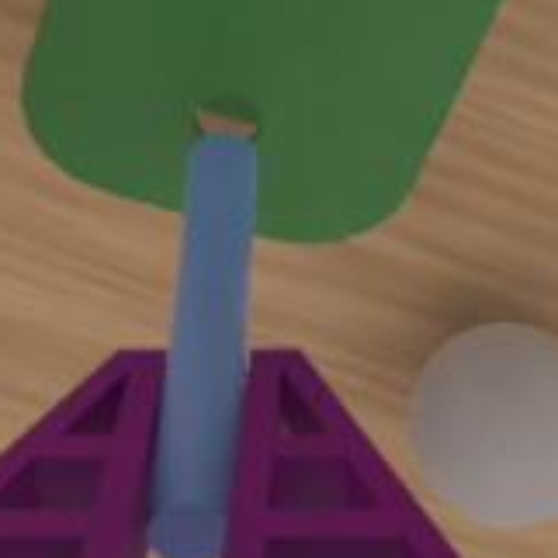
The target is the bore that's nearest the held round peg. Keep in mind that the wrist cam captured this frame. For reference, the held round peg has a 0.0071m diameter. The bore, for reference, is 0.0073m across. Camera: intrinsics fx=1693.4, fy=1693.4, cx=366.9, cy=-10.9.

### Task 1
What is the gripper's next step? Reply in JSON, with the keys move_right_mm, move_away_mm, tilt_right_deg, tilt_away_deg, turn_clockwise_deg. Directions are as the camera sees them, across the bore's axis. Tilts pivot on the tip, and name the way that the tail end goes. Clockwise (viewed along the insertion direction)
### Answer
{"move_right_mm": 0.0, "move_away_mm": 0.0, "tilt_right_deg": -1, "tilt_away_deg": 0, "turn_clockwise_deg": 0}
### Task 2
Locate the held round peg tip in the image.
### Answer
[223, 158]
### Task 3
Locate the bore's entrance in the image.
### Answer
[228, 122]
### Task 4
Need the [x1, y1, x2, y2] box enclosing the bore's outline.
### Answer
[194, 94, 261, 149]
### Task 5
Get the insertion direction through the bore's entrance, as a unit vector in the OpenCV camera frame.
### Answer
[0.00, -0.51, 0.86]
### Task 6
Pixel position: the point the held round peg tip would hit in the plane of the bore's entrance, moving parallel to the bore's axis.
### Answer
[228, 122]
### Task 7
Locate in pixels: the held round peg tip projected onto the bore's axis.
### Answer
[223, 158]
